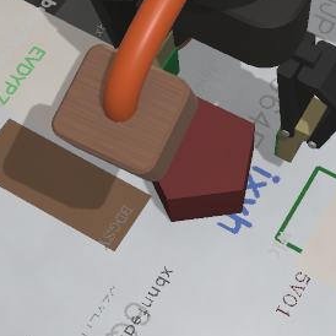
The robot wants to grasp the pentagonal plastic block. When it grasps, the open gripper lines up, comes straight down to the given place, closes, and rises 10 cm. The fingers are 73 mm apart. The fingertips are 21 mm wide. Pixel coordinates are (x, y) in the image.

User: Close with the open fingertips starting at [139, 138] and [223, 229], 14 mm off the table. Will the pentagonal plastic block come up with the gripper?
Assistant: Yes
